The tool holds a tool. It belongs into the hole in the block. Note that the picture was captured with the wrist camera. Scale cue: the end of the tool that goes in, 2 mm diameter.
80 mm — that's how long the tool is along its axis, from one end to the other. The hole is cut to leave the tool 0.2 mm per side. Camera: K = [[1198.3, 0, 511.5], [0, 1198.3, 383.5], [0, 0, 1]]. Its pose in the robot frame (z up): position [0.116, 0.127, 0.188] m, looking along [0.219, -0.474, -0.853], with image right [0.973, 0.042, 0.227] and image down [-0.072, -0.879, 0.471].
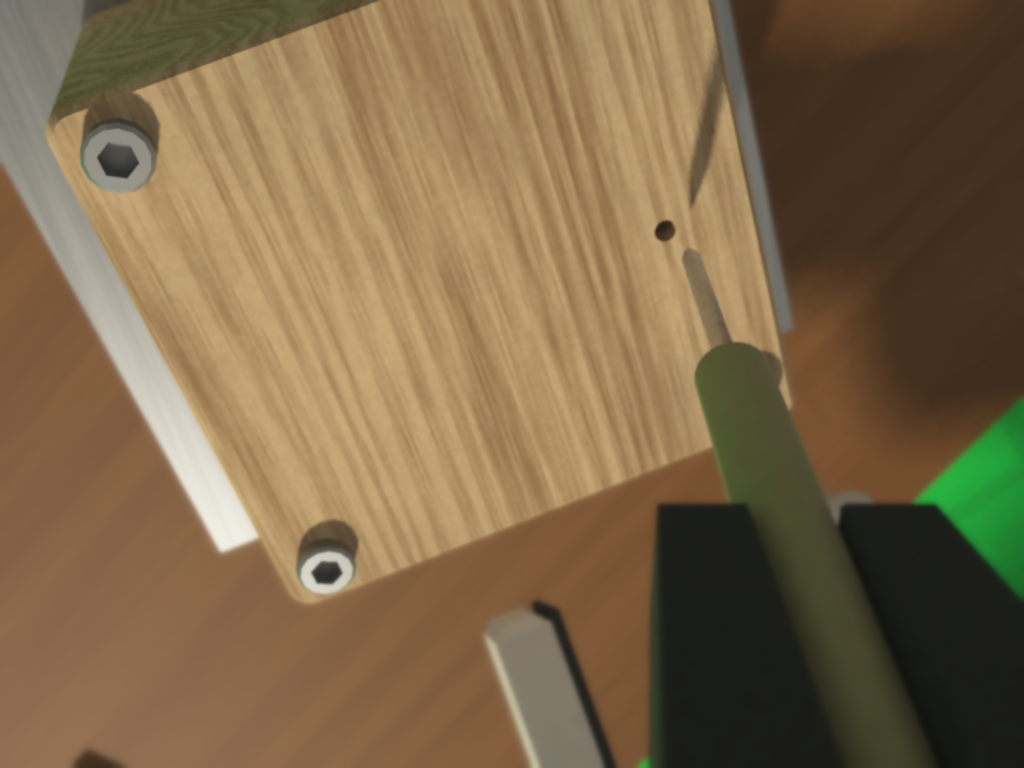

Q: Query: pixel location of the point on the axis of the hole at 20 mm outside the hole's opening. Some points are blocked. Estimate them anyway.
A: [738, 309]
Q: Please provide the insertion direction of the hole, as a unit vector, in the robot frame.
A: [0.00, 0.00, -1.00]
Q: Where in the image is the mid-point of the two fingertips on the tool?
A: [786, 549]
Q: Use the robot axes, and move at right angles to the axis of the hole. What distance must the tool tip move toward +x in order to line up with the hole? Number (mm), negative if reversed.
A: -1.7
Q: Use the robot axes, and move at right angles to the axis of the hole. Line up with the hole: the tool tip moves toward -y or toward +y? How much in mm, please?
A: +y, 1.1 mm
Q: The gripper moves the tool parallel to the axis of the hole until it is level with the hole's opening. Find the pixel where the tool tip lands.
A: [679, 239]
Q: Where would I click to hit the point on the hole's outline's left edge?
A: [654, 231]
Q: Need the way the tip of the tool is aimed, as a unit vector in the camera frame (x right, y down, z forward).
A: [0.00, -0.47, 0.88]
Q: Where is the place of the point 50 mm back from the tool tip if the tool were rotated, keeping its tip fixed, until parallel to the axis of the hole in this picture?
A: [939, 516]
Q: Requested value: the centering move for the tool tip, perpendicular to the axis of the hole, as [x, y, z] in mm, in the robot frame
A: [-1.7, 1.1, 0.0]
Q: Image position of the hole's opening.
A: [665, 230]
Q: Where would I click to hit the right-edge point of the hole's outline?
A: [676, 229]
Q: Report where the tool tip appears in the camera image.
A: [687, 248]
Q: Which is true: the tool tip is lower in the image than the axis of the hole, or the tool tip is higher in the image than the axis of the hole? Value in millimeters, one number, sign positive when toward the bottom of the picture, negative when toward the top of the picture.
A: 1.2
